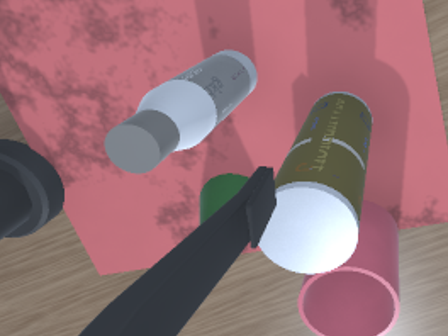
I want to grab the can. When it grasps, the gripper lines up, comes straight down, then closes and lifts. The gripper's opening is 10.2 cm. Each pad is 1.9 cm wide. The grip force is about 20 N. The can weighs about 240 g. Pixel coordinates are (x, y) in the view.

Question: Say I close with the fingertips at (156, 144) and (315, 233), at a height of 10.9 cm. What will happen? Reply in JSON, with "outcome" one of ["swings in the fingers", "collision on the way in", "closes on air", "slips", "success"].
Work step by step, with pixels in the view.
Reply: Way in: a finger hits the can at (302, 273).
Answer: {"outcome": "collision on the way in"}
